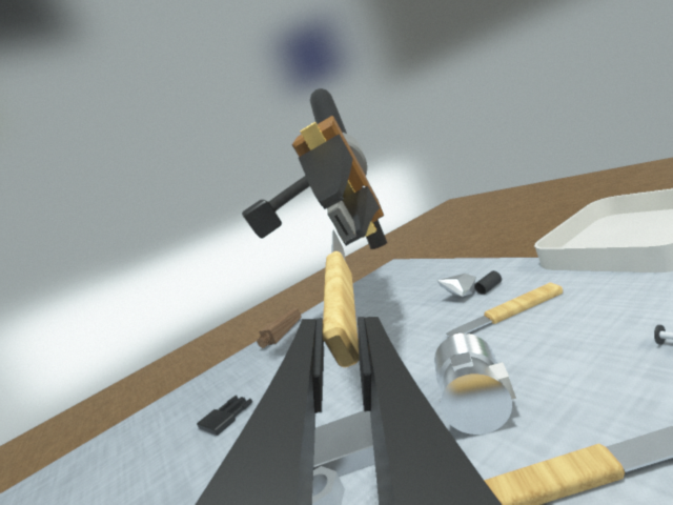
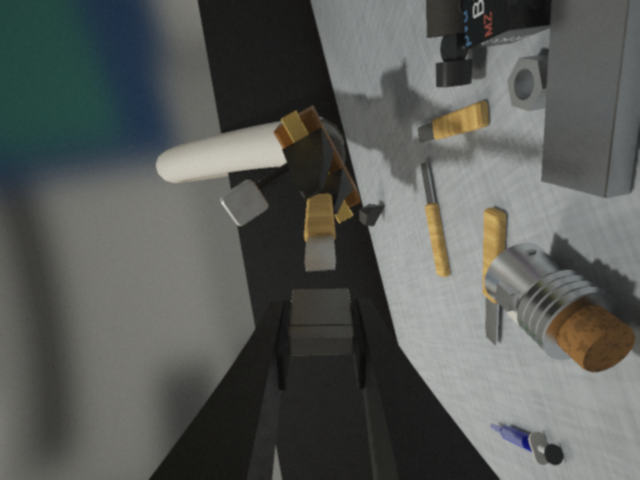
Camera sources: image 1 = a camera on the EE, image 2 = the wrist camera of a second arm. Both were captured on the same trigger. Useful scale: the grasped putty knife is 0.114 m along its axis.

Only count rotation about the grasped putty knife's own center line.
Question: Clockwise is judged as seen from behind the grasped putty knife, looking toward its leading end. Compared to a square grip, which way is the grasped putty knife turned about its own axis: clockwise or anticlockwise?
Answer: Anticlockwise
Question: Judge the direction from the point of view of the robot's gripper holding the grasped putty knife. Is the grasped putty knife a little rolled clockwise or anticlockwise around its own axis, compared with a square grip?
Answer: Anticlockwise
